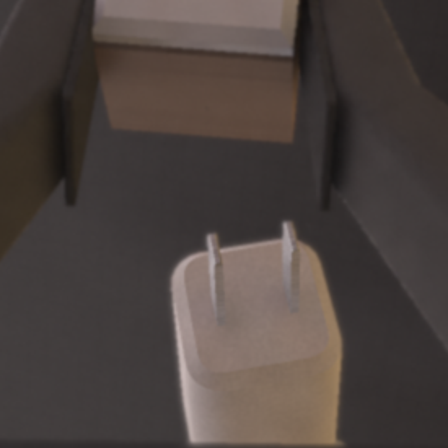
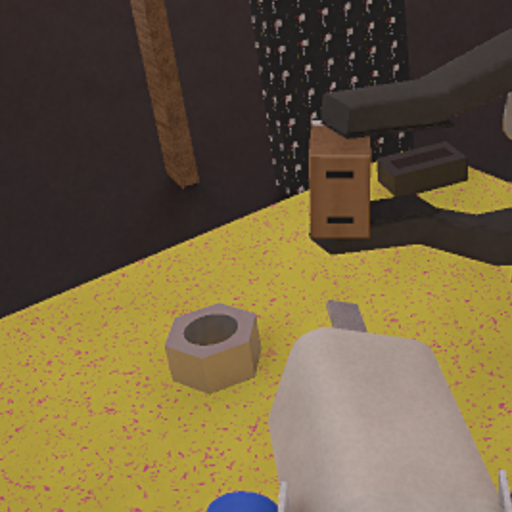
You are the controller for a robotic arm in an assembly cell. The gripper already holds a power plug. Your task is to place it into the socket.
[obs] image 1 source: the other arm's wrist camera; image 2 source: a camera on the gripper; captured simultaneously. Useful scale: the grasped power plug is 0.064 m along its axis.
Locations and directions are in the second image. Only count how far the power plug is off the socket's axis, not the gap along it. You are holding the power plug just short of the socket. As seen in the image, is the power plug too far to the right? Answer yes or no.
No

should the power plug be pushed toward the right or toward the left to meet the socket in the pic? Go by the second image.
toward the right

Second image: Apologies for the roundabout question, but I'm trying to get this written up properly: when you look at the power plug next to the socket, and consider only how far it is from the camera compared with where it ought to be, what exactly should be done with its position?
Move it closer to the camera

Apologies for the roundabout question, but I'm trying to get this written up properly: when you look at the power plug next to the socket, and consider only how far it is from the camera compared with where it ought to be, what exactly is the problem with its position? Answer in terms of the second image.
It's too far from the camera

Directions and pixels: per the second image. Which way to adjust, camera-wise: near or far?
Near.

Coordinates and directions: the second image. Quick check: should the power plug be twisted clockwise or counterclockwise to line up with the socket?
counterclockwise

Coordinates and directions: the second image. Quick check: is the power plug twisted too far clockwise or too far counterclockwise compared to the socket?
clockwise

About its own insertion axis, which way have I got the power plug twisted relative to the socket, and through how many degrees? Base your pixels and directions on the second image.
Clockwise, through 17 degrees.

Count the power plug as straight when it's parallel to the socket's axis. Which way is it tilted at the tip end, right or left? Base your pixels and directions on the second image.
left

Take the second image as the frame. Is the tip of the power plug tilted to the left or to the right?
The tip is tilted to the left.

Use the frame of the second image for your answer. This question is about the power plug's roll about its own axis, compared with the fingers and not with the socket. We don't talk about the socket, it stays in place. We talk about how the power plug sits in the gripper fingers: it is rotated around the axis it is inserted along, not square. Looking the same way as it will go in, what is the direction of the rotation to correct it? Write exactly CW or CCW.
CCW

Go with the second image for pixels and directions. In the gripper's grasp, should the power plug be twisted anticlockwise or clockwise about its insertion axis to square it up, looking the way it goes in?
Anticlockwise
